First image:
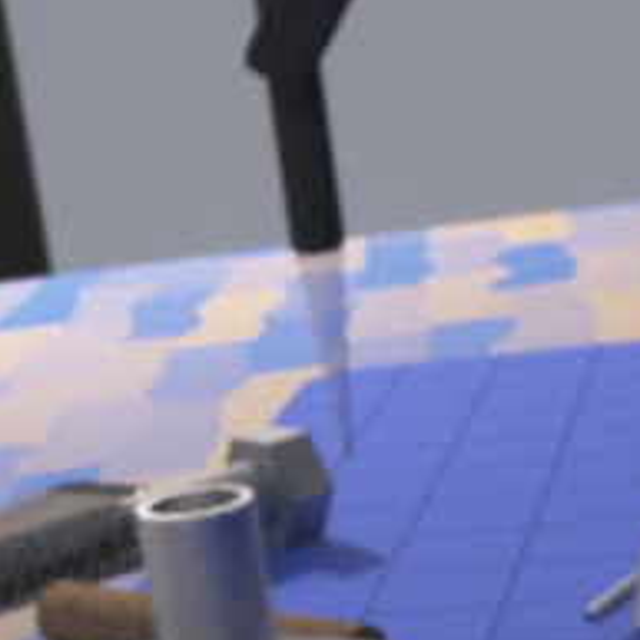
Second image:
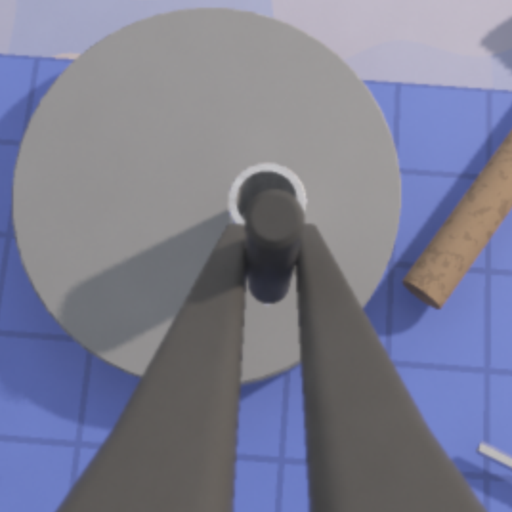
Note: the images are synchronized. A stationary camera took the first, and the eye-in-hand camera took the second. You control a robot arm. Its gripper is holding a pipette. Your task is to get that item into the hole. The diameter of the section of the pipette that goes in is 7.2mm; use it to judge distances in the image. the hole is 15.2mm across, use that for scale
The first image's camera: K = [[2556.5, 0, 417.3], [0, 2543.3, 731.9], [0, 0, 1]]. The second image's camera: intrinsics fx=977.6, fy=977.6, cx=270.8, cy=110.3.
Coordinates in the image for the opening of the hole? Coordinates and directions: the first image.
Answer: (194, 501)

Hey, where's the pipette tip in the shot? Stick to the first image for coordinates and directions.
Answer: (348, 455)

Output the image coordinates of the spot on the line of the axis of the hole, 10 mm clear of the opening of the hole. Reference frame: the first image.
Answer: (184, 441)

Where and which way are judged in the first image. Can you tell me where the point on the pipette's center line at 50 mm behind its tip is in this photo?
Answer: (302, 137)

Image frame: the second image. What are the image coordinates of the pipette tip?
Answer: (267, 303)

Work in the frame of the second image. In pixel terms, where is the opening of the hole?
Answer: (266, 200)

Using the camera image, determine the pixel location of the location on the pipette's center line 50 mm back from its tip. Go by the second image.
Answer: (270, 270)

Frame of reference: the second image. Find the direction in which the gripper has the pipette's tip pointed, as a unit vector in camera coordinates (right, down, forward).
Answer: [-0.01, 0.31, 0.95]

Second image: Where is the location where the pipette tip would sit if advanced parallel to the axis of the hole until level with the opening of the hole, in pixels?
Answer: (267, 305)

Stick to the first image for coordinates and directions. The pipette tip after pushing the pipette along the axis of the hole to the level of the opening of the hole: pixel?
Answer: (352, 484)

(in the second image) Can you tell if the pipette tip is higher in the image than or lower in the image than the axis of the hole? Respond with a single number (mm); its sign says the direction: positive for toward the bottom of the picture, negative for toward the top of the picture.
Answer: +26

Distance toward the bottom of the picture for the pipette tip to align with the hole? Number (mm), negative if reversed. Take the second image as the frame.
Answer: -26

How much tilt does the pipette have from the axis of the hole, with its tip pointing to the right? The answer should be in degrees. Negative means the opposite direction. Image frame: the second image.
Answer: -1
